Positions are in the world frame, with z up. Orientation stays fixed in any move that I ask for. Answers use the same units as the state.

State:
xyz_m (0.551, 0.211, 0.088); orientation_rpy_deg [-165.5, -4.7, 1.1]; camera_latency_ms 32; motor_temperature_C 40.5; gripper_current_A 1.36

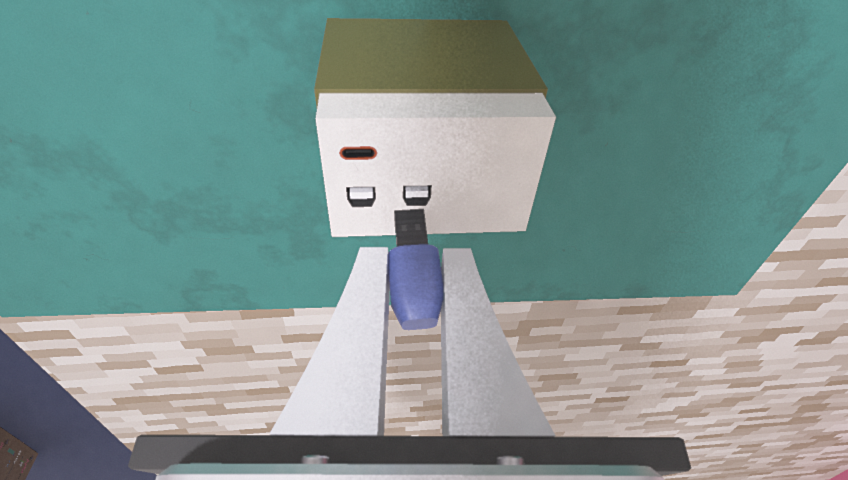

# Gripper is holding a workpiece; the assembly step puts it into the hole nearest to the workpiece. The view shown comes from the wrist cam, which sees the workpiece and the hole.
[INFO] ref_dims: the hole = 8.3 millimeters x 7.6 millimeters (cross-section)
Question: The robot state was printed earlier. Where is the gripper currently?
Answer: (0.551, 0.211, 0.088)

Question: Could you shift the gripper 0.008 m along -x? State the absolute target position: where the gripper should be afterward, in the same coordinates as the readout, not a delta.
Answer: (0.543, 0.211, 0.088)
